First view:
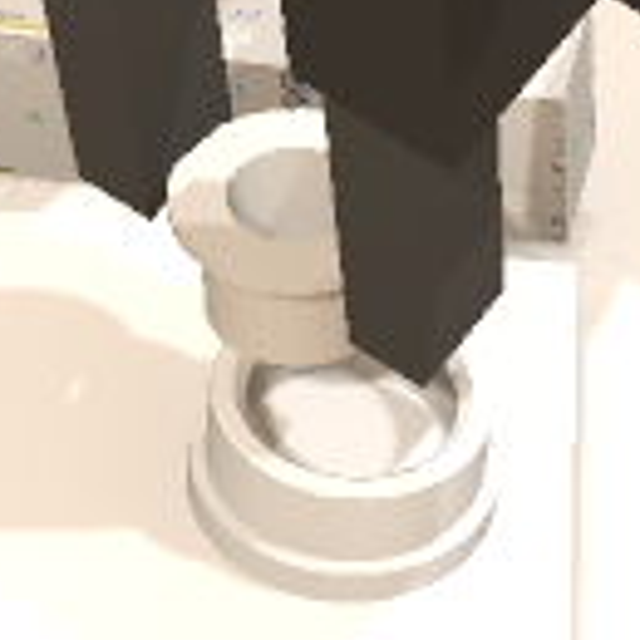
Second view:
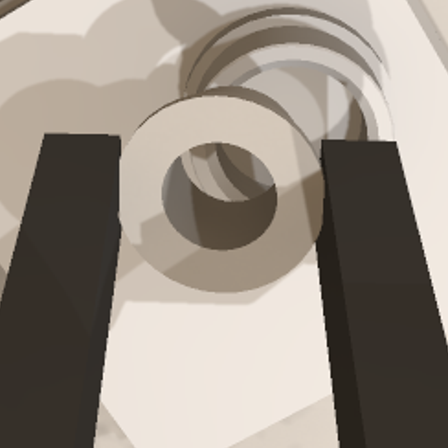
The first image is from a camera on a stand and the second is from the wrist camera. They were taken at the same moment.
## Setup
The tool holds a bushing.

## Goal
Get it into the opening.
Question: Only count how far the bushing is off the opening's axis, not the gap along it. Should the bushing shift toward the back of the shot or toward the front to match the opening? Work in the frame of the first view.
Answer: Toward the front
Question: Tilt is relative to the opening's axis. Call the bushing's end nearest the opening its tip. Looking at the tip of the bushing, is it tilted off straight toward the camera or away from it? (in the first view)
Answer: Toward
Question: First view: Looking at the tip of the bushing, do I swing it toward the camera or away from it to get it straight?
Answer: Away
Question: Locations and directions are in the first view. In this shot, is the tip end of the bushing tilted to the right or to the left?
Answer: It's tilted to the right.
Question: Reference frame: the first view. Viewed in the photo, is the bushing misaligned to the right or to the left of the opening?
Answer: Left
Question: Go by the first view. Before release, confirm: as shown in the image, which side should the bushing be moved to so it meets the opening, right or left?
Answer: Right
